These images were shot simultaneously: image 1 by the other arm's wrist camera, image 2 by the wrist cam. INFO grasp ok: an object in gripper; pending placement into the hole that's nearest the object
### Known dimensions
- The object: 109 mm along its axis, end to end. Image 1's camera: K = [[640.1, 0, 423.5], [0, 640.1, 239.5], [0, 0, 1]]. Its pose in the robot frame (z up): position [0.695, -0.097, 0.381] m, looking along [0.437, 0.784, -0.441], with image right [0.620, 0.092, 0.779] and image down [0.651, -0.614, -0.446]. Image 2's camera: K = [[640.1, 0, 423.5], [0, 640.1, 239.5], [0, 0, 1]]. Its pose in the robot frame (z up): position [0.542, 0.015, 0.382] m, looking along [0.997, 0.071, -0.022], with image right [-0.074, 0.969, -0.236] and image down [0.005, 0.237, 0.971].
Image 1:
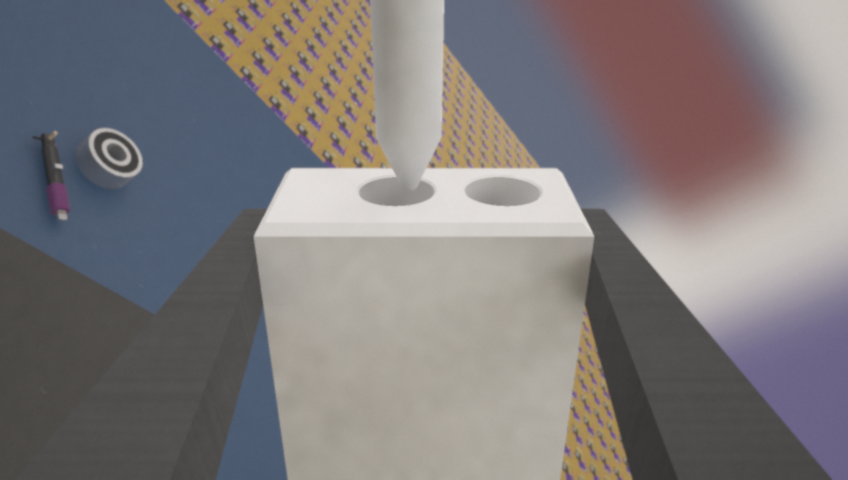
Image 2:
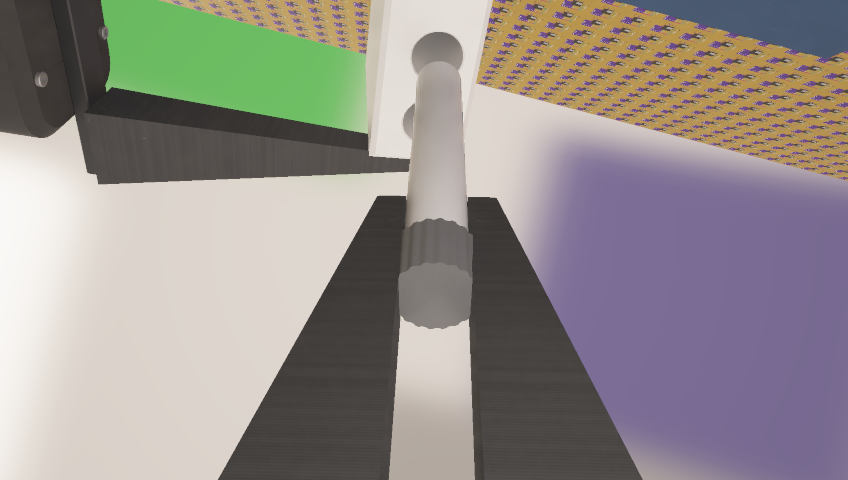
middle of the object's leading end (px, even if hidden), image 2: x=439, y=66
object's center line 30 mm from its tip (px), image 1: x=407, y=52
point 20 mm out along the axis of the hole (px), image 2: x=444, y=84
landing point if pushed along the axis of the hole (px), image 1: x=409, y=187
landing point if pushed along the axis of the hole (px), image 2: x=439, y=66
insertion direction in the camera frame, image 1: [0.00, 0.88, 0.47]
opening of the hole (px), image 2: x=437, y=57
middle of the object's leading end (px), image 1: x=409, y=186

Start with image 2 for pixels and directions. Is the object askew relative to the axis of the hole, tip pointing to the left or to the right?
right

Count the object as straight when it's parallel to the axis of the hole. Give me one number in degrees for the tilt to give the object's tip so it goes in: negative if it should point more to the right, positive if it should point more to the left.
+6°
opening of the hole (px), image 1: x=396, y=189
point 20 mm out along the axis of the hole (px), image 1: x=394, y=99

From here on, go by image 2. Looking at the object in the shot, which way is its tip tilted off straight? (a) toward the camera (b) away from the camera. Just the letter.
b

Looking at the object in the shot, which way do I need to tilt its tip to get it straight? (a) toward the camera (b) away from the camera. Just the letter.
a

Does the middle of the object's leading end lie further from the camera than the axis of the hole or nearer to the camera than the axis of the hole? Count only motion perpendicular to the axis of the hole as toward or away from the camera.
further

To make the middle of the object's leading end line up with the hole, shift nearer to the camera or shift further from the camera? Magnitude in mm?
nearer, 3.0 mm
